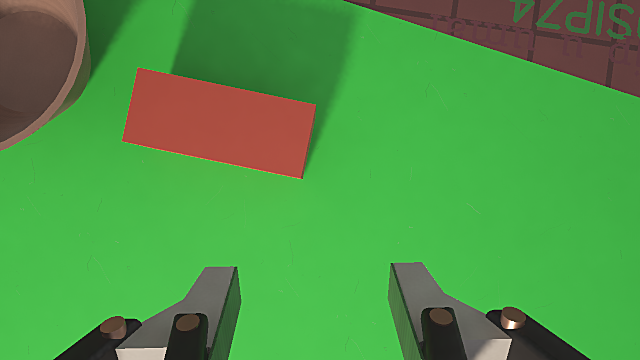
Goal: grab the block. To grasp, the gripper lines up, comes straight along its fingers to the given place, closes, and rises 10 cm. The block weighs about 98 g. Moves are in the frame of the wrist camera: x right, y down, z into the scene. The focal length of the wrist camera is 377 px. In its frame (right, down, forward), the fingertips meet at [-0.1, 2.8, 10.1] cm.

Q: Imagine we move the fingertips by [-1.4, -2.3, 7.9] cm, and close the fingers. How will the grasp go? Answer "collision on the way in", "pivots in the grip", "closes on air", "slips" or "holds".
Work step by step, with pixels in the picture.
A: Open fingertips: [245, 190] and [329, 188]
Their height above the table: 3.6 cm
Way in: clear.
Between the pads: nothing. They close 0.3 cm short of it.
Answer: closes on air
